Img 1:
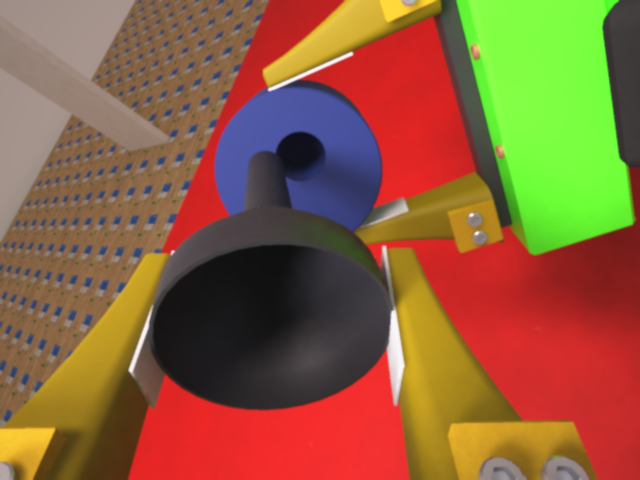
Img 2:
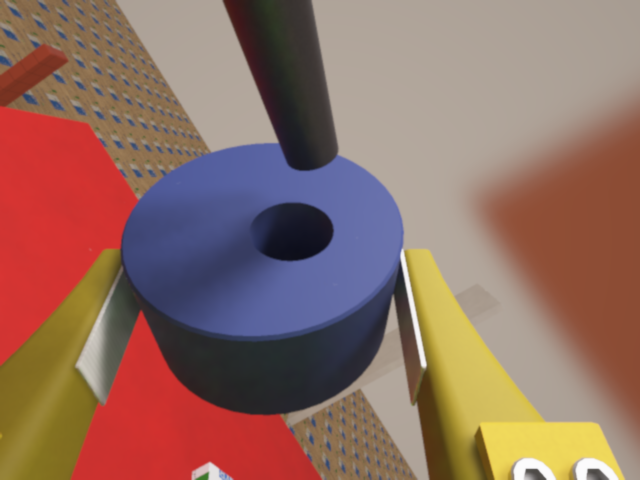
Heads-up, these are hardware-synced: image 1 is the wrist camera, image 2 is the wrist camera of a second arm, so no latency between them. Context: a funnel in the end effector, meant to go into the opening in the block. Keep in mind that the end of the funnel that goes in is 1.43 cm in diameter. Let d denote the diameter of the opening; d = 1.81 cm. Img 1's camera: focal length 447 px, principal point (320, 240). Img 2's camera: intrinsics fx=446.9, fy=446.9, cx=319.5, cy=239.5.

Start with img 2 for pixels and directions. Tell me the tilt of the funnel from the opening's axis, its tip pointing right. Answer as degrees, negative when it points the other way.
13

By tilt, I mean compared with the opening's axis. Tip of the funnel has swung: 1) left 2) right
2

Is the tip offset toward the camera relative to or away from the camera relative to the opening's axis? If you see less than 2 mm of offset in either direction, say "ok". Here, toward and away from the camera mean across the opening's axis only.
away

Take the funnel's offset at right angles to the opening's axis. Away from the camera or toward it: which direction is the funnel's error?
Away from the camera.

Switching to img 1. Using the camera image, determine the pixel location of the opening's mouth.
(300, 157)

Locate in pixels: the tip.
(265, 166)

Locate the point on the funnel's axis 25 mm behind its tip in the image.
(267, 206)

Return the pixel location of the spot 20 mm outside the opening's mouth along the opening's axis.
(299, 172)

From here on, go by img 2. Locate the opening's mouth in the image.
(291, 229)

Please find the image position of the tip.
(312, 153)

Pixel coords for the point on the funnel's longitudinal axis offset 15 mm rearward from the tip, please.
(293, 89)

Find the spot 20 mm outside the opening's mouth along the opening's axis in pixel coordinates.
(287, 151)

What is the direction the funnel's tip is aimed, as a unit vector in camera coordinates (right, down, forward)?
[0.22, 0.67, 0.71]

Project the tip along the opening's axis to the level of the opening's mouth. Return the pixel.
(312, 198)

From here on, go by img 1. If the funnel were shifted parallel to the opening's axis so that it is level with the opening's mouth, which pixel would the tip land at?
(268, 157)
